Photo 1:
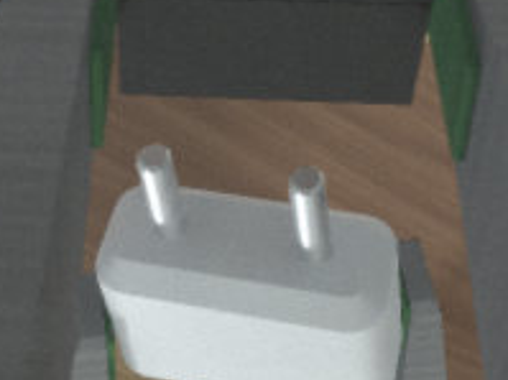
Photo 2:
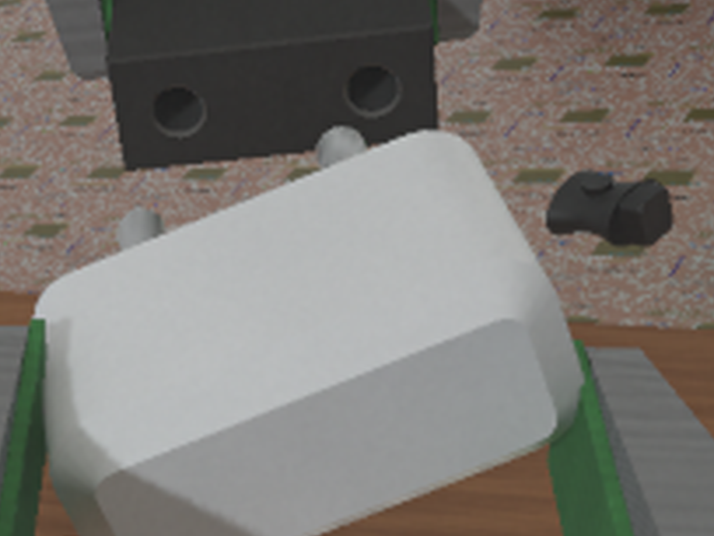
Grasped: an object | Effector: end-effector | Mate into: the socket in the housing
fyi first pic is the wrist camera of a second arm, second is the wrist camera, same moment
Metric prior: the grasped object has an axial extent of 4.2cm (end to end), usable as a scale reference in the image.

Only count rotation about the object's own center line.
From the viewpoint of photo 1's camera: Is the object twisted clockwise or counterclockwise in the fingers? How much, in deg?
Clockwise, 23°

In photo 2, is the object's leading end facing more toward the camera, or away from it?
Away

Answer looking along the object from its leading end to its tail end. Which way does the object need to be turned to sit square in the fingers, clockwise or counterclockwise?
Counterclockwise

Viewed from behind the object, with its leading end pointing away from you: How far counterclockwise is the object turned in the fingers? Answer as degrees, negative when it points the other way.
23
